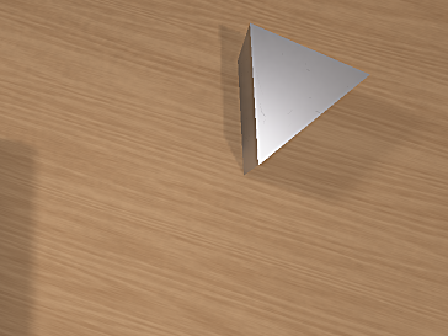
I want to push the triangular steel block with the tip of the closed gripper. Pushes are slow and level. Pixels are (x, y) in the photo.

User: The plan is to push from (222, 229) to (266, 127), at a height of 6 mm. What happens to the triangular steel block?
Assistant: It slides along with almost no turn.
